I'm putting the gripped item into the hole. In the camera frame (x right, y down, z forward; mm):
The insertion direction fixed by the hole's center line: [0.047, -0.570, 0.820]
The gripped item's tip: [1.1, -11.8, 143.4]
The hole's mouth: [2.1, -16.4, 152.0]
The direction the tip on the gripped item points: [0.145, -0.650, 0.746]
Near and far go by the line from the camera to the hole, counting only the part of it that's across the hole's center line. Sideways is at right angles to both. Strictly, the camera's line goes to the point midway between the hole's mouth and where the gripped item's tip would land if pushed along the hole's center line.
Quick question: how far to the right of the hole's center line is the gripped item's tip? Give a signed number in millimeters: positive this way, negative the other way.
-0.6
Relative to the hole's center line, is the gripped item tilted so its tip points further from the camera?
no
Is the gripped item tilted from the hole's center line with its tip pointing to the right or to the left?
right
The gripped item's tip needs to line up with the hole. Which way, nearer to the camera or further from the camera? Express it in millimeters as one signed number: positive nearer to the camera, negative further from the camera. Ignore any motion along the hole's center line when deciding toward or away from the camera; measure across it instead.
-1.1
